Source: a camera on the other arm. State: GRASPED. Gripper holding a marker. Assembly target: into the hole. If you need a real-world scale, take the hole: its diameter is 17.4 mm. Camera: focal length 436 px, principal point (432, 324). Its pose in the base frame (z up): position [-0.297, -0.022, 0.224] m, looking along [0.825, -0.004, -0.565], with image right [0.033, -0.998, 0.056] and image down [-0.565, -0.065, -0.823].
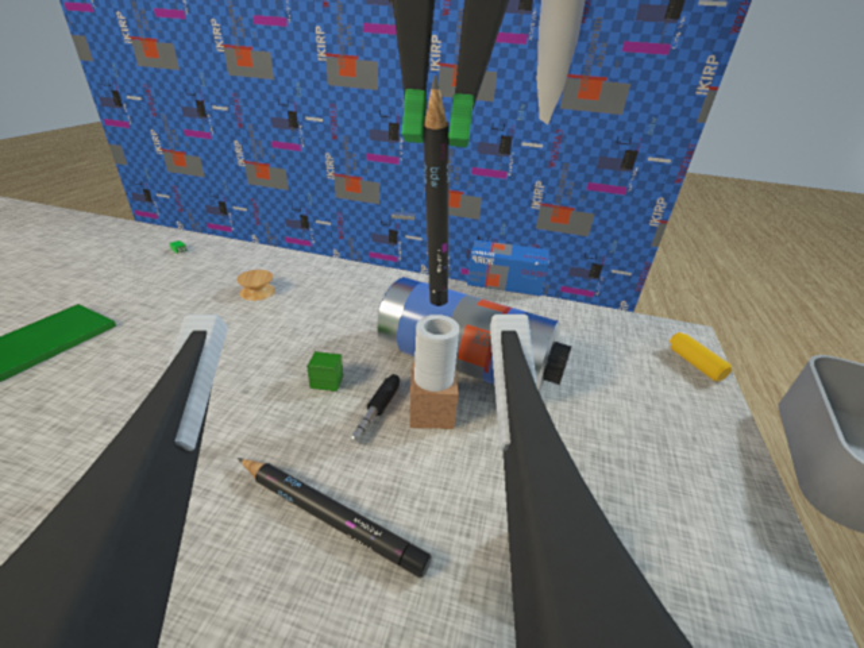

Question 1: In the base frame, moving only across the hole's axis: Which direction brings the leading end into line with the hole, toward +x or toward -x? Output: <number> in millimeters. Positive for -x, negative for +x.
18
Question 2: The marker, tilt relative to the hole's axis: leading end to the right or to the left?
right
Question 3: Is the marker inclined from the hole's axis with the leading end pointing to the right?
yes
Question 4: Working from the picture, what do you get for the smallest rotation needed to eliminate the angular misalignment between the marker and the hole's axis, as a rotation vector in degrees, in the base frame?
[4, 10, 0]
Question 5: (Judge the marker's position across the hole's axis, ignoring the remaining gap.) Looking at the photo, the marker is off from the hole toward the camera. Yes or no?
No
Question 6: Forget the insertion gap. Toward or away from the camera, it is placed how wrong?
Too far away from the camera
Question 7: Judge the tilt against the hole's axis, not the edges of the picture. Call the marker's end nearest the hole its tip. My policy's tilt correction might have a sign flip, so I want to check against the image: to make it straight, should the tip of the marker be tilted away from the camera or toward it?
The tip should be tilted toward the camera.
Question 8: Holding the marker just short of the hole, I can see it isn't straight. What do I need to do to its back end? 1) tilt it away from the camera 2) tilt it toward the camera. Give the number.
1
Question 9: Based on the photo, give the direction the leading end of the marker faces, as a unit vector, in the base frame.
[0.17, -0.07, -0.98]
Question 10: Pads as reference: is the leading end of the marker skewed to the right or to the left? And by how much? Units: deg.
4.9 deg right
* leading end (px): (438, 301)
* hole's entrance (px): (437, 326)
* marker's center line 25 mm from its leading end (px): (438, 269)
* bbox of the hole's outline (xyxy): [423, 318, 452, 335]
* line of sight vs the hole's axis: 55.3 deg
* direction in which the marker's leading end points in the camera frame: [0.02, 0.71, 0.70]
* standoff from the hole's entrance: 7 mm
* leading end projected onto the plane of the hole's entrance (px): (438, 311)
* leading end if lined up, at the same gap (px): (438, 316)
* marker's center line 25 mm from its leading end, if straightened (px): (441, 265)
